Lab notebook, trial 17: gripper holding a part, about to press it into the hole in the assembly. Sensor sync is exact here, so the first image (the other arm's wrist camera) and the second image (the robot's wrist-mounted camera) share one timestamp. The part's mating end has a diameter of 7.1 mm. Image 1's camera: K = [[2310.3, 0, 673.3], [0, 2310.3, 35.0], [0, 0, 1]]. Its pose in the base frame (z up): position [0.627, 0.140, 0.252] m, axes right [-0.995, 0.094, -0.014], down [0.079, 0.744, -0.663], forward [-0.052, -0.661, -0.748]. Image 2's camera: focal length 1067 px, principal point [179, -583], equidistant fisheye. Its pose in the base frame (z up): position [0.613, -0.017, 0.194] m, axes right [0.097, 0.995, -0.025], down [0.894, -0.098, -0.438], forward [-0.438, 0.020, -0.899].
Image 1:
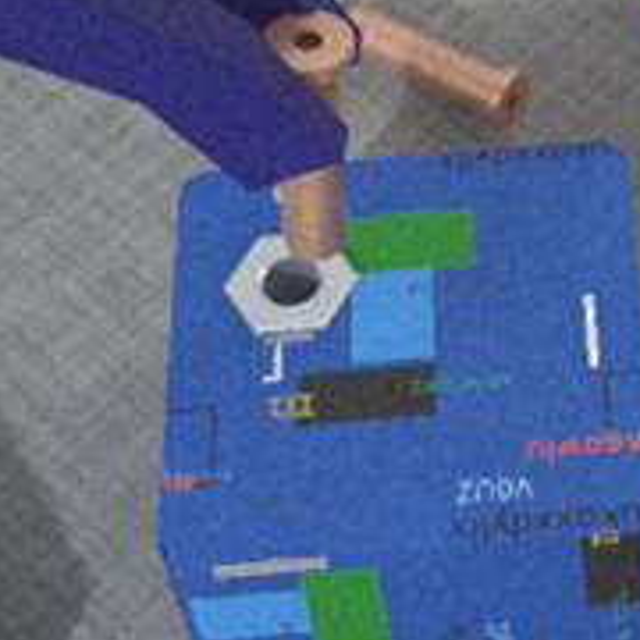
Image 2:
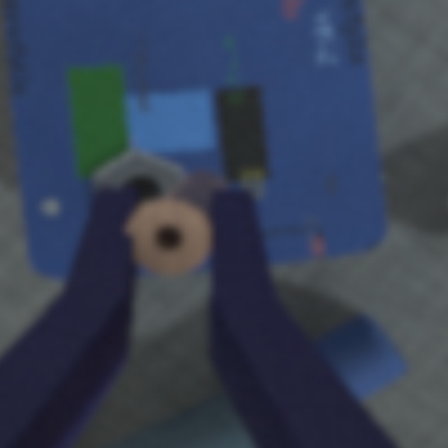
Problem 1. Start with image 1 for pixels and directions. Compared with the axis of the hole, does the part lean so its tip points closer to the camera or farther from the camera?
Closer
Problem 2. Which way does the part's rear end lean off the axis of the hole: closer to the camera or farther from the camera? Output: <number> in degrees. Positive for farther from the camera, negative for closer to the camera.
5
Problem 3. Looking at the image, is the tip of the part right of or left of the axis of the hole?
Right
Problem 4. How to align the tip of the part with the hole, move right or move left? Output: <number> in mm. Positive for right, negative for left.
-3.8
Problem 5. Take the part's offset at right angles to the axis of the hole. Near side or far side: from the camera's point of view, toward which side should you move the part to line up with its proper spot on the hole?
Far side
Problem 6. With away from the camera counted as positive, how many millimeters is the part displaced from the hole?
-11.6 mm
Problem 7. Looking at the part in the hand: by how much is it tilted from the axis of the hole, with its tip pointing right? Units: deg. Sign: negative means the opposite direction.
-7
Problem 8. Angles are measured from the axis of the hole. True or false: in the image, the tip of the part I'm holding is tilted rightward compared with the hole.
False
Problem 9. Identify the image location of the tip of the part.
[315, 239]
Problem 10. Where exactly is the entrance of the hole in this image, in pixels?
[291, 279]
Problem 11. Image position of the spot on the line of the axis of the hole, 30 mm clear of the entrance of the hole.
[255, 126]
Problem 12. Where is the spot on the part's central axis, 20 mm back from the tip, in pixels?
[310, 112]
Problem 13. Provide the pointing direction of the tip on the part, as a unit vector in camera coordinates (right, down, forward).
[-0.08, 0.75, 0.66]
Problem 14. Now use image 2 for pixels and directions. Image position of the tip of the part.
[203, 193]
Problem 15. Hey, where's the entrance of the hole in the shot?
[140, 197]
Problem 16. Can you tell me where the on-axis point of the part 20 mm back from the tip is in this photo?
[182, 220]
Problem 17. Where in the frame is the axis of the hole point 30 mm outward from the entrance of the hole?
[126, 253]
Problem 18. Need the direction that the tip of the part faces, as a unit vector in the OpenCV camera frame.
[0.15, 0.51, 0.85]
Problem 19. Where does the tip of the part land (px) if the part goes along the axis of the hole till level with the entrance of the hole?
[204, 158]
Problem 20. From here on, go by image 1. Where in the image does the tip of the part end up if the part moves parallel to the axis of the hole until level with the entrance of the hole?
[338, 346]
